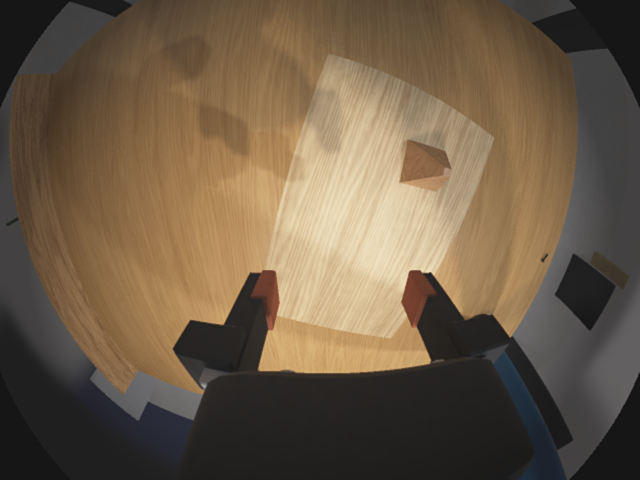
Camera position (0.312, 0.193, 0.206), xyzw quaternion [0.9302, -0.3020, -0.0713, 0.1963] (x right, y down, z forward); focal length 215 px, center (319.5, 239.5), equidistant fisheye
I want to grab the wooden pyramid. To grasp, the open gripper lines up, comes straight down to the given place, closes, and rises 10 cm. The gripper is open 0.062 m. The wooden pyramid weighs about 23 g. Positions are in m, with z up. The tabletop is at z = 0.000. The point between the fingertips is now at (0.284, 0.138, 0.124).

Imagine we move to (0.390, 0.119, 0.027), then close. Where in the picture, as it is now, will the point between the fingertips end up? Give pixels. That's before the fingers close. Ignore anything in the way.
(441, 174)

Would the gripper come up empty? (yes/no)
no
